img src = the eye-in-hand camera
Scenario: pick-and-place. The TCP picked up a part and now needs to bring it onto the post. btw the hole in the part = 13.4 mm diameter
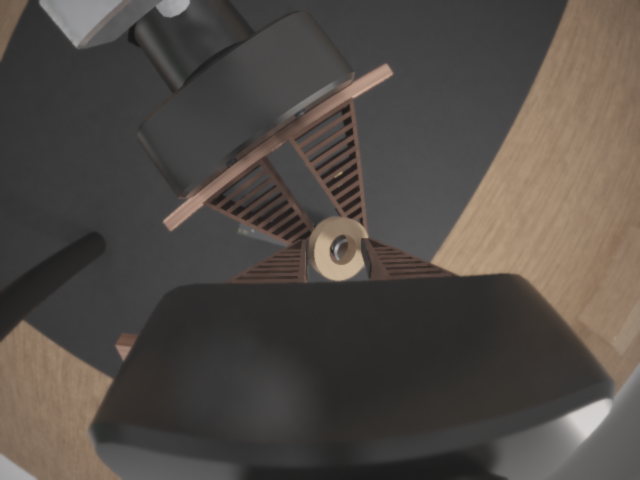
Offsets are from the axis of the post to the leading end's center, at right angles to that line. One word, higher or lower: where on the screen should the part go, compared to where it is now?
lower
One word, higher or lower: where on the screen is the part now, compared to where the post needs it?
higher
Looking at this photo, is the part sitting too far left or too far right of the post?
It's sitting too far left.
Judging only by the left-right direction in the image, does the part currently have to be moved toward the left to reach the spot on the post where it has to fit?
No
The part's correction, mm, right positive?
7 mm
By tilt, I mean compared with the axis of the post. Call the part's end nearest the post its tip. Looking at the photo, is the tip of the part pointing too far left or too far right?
It's pointing too far left.
